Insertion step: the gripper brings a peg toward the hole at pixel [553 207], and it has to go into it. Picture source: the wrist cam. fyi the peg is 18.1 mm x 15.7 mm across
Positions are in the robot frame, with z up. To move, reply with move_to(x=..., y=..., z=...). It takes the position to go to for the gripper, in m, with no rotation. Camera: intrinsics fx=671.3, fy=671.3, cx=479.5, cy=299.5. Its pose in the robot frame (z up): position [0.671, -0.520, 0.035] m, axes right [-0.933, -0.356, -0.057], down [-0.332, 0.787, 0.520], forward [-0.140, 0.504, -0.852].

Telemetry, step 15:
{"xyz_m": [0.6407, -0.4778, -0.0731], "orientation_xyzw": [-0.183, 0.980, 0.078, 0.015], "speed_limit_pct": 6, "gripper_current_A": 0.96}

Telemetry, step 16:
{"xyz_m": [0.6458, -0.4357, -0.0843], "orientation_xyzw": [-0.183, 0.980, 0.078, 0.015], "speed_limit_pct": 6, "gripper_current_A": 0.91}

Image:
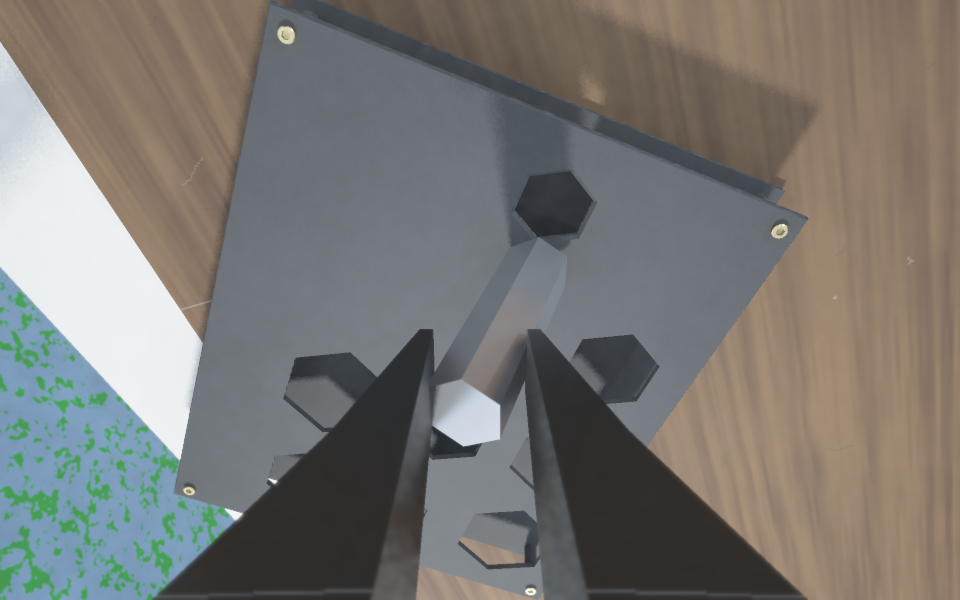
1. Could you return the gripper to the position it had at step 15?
move_to(x=0.6407, y=-0.4778, z=-0.0731)
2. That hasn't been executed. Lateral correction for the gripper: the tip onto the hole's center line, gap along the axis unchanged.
move_to(x=0.6476, y=-0.4507, z=-0.0843)
